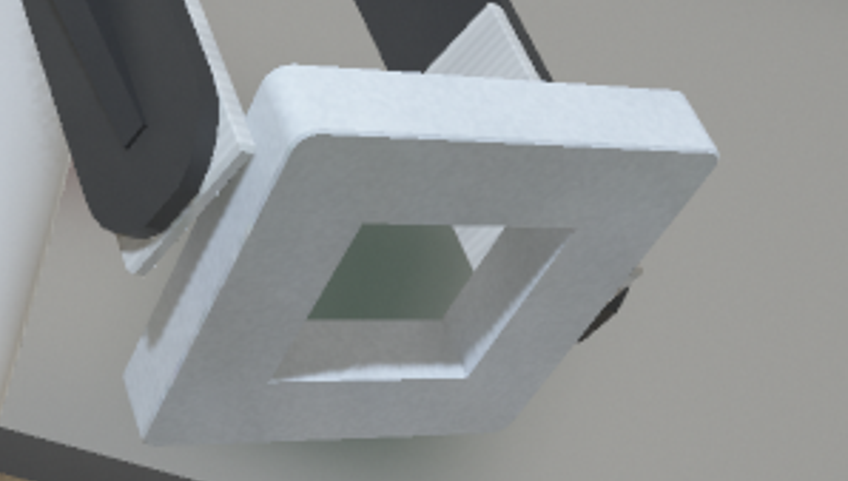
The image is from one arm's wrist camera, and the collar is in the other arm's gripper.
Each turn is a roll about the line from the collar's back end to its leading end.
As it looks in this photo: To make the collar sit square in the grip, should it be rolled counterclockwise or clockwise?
Clockwise
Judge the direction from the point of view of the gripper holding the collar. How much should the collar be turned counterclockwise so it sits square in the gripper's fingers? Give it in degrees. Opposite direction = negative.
17
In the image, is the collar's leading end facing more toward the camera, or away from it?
Toward
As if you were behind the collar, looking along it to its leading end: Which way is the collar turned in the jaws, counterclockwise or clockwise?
Clockwise
